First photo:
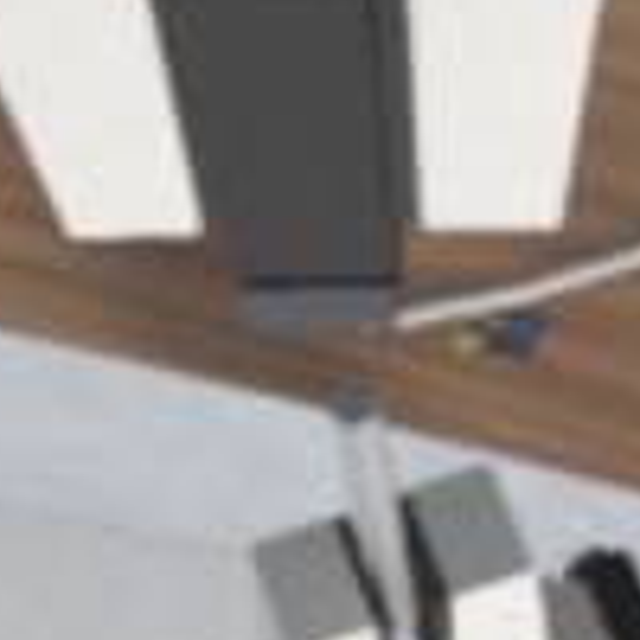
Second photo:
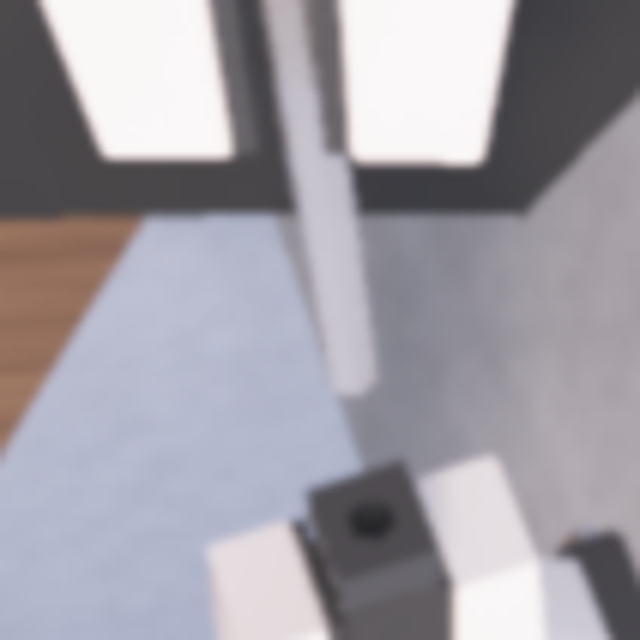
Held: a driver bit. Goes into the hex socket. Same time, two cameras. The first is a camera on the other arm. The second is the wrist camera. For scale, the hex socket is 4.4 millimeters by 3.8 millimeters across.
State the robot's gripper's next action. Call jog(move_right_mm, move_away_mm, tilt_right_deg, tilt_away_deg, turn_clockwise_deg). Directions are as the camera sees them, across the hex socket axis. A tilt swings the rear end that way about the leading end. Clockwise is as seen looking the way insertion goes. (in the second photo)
jog(0.0, 0.0, 1, 0, 0)
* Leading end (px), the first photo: (354, 405)
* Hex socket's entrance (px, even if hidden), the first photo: (328, 260)
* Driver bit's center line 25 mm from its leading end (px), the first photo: (378, 522)
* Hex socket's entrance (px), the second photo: (371, 519)
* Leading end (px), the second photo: (351, 376)
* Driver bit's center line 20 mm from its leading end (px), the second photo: (326, 216)
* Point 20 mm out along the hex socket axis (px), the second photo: (354, 395)
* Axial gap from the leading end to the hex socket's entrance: 22.7 mm
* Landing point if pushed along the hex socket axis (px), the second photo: (371, 519)
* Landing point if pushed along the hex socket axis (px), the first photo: (328, 260)
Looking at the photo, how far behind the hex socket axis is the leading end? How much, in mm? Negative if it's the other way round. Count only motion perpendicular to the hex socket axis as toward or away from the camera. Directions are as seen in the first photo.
0.0
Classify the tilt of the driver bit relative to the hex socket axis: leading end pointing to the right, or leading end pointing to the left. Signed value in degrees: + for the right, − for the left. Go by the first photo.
-1
